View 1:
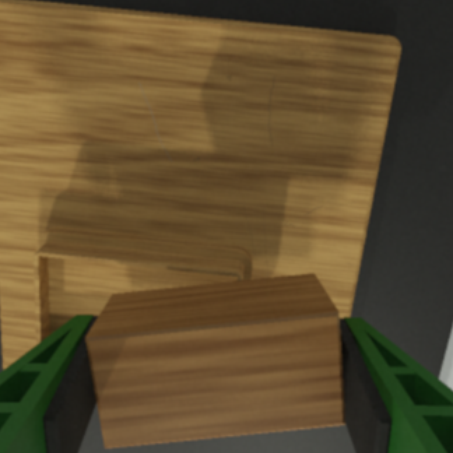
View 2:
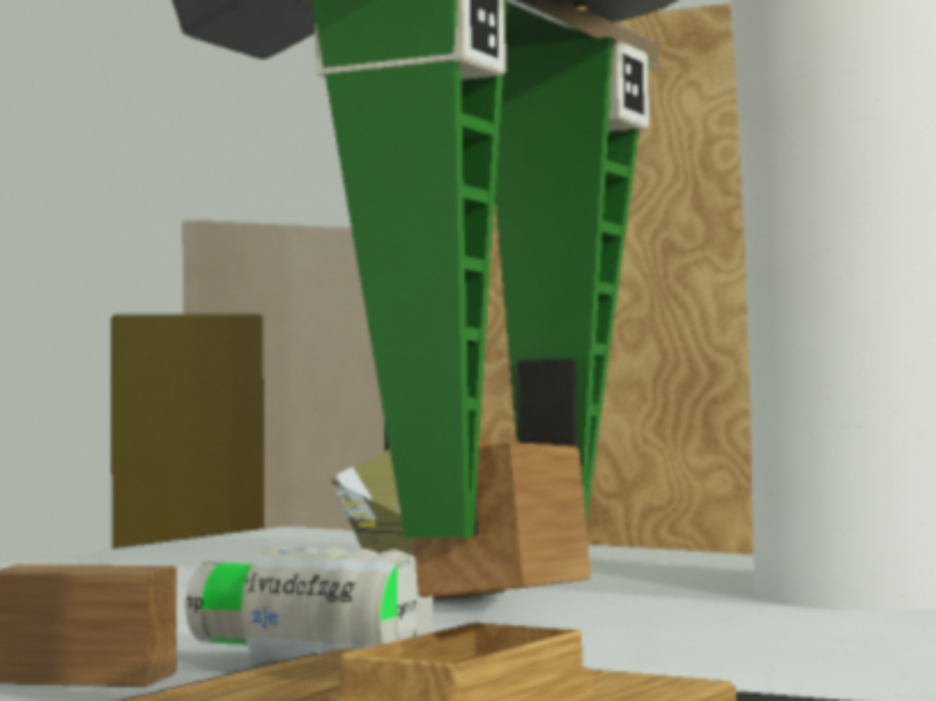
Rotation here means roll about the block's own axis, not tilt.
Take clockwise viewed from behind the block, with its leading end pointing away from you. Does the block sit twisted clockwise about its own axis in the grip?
no

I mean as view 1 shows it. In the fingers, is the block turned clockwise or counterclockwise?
counterclockwise
